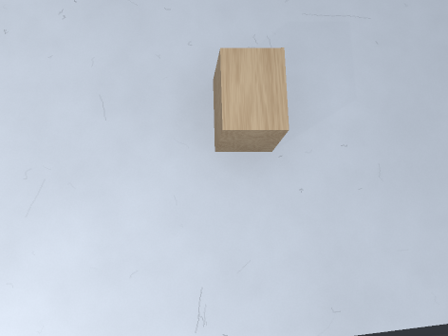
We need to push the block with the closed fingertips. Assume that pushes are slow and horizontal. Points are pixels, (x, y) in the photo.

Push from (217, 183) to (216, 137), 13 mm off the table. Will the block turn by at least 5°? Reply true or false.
true

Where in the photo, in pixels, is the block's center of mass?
(247, 102)

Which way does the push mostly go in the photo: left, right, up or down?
up
